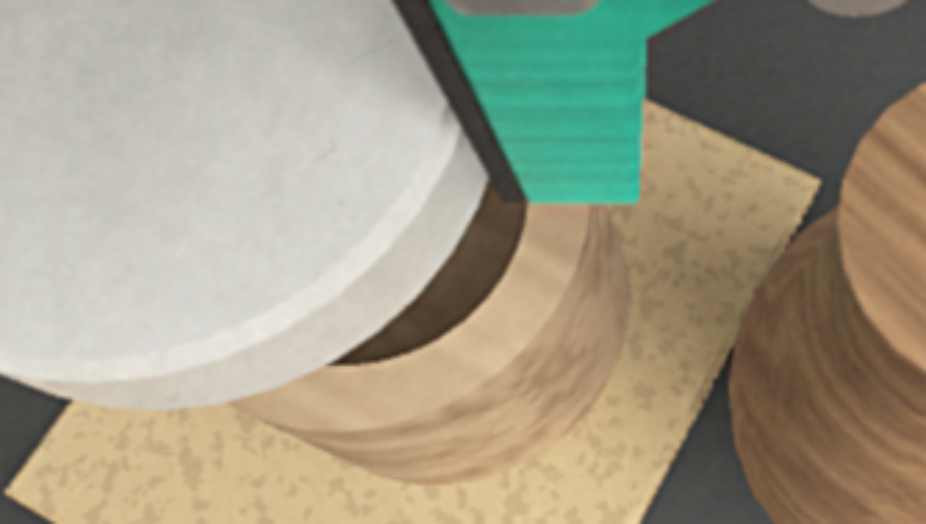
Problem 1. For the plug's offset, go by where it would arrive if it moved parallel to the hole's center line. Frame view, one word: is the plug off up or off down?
down

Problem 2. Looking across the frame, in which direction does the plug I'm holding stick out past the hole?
To the left.

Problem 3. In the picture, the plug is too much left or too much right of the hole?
Too much left

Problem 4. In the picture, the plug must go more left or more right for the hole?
More right
